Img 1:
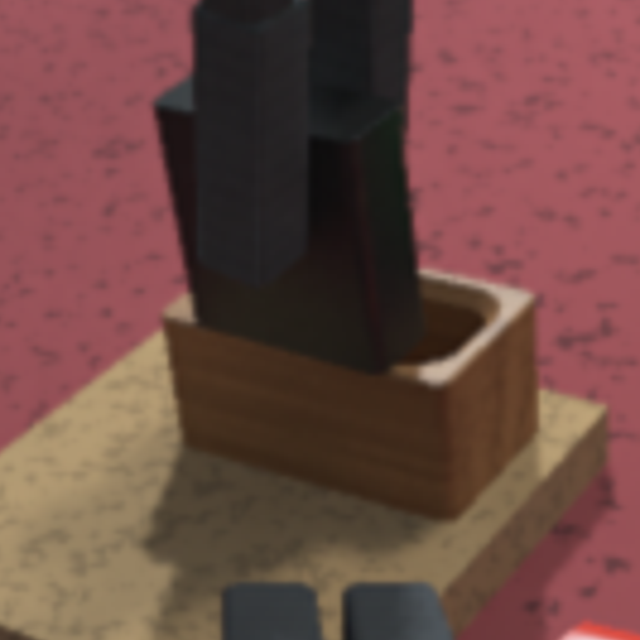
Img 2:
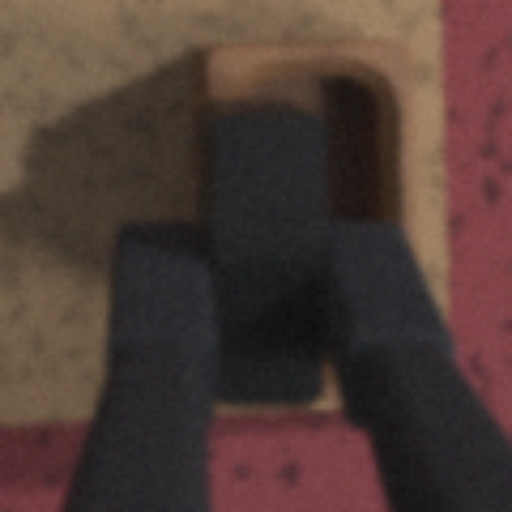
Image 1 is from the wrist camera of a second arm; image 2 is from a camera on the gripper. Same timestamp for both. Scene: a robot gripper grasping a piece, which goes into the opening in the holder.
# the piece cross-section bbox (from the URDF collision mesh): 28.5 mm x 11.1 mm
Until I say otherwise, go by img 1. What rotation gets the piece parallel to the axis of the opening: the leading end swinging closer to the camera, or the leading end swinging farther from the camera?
closer
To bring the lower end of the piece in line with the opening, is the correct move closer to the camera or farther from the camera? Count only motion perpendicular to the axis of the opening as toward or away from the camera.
farther
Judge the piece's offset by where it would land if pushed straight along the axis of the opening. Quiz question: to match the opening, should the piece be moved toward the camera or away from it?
Away from it
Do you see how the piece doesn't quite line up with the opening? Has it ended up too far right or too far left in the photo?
It's ended up too far left.
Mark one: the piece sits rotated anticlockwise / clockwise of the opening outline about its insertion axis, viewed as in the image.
clockwise
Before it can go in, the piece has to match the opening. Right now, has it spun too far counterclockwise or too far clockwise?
clockwise
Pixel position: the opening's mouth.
(345, 303)
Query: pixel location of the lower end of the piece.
(308, 327)
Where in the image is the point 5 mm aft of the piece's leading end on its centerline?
(302, 292)
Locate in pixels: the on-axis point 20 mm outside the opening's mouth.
(330, 155)
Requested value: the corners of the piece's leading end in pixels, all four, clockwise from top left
(188, 324), (242, 281), (432, 331), (381, 379)
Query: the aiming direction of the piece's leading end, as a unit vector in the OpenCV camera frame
[0.15, 0.81, 0.57]
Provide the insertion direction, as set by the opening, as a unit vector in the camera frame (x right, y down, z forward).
[0.12, 0.84, 0.53]
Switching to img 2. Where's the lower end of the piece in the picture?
(249, 223)
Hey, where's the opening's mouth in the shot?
(315, 223)
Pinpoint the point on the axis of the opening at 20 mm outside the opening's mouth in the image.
(345, 246)
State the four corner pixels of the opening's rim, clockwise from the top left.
(239, 78), (381, 73), (390, 366), (249, 373)
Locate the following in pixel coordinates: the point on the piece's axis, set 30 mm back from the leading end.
(268, 260)
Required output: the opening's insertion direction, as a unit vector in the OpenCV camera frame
[-0.07, -0.03, 1.00]
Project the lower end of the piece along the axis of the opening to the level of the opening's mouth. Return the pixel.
(248, 222)
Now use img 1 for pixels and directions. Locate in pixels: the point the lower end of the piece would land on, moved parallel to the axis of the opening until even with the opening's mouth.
(308, 331)
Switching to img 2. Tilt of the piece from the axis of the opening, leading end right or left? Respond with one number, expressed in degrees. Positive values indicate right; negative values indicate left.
3
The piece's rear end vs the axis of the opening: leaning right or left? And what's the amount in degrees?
left, 3°
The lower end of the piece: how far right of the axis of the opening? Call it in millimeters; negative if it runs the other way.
-8
